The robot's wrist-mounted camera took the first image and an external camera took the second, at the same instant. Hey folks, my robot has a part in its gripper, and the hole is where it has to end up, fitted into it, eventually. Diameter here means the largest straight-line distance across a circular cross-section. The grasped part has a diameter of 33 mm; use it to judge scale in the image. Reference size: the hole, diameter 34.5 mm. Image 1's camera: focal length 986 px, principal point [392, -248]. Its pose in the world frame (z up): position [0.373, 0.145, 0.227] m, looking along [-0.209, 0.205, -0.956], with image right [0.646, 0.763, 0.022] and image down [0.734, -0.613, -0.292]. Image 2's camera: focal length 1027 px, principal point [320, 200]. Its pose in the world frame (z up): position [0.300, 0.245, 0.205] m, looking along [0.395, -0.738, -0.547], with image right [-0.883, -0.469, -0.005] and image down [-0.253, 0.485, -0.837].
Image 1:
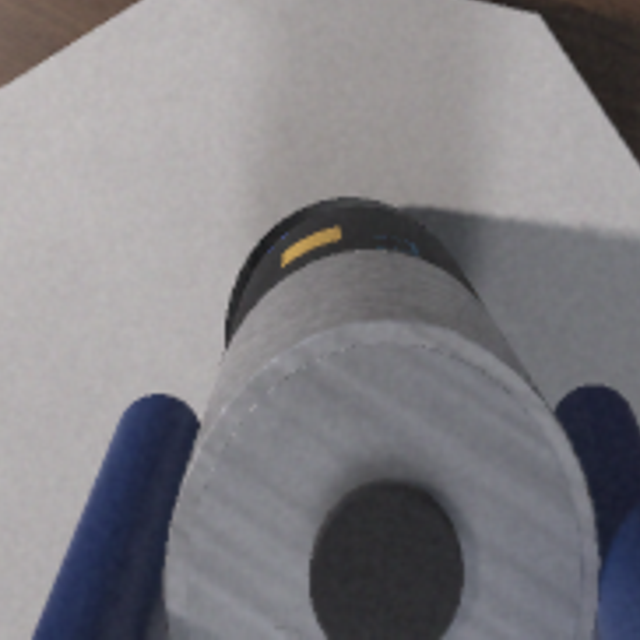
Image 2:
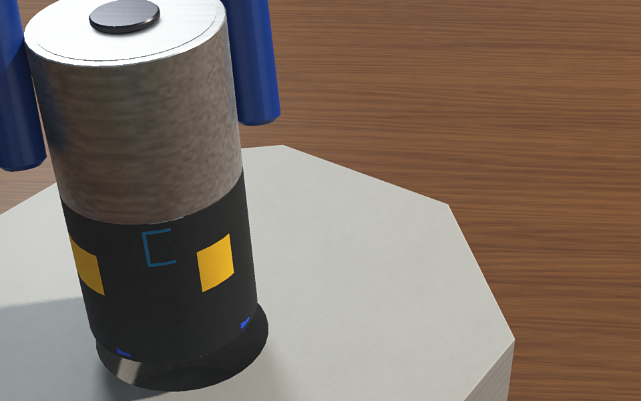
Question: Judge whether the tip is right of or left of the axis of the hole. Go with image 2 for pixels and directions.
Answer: Left
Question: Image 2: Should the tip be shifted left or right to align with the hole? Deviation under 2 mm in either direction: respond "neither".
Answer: neither
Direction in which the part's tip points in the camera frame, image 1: [-0.07, 0.29, 0.95]
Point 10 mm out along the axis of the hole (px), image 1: [346, 350]
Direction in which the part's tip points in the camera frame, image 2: [0.05, 0.83, 0.56]
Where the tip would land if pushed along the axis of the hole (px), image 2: [176, 334]
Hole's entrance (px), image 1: [347, 330]
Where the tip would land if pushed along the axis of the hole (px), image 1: [357, 325]
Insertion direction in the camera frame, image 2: [0.00, 0.84, 0.55]
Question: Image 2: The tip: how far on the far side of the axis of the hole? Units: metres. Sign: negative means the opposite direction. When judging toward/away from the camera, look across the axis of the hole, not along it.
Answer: -0.0008
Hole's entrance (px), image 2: [182, 331]
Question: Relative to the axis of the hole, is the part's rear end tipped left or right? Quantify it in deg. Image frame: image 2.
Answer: 3° left
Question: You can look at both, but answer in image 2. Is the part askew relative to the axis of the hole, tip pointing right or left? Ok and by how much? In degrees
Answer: 3° right
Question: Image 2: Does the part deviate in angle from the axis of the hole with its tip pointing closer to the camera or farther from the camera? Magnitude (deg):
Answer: 0°
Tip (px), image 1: [357, 339]
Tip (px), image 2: [174, 307]
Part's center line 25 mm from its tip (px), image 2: [156, 201]
